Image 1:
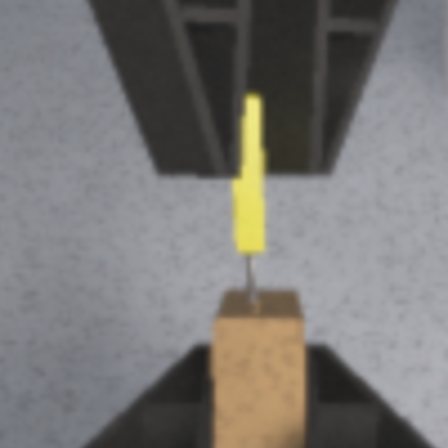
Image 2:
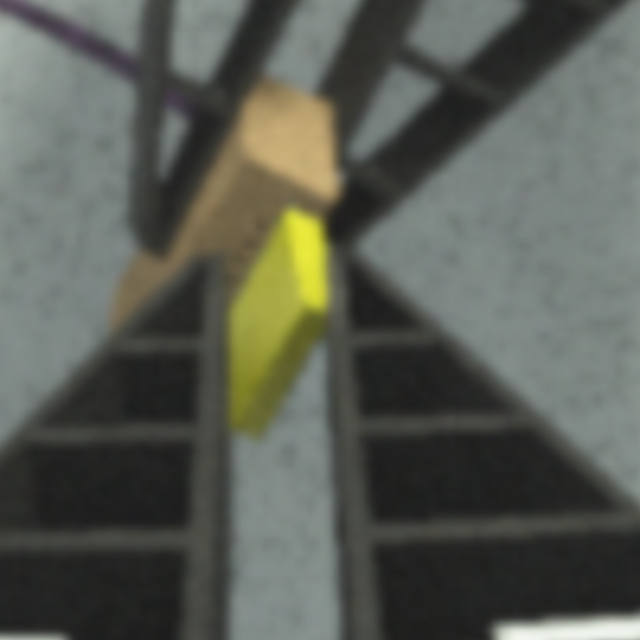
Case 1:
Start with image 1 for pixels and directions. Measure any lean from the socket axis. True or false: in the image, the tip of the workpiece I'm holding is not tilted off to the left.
True
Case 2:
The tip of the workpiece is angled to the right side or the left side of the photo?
It is angled to the right side.
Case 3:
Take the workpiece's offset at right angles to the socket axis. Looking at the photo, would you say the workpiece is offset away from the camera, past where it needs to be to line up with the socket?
No
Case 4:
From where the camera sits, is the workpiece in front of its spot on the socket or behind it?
in front
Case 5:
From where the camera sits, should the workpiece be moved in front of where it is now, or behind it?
behind
